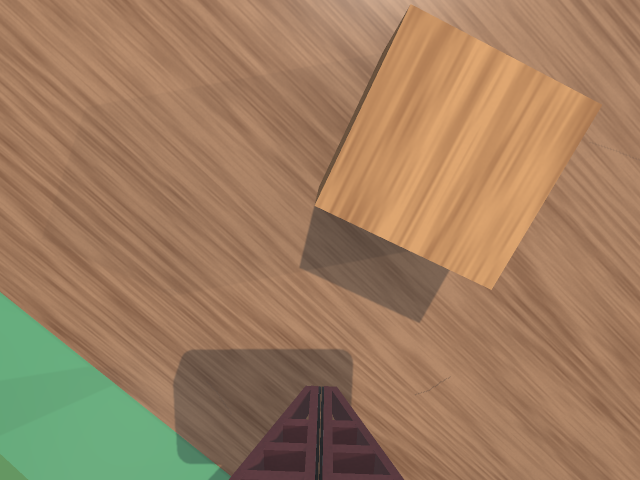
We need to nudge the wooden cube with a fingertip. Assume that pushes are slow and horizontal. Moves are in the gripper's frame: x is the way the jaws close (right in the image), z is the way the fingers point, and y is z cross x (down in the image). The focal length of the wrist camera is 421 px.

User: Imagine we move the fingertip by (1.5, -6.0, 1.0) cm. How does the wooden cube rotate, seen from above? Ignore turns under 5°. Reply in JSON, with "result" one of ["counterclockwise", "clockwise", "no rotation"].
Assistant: {"result": "clockwise"}

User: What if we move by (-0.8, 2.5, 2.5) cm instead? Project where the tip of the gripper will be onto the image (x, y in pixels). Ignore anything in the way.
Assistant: (297, 400)

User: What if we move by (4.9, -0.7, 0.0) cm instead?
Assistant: (498, 383)
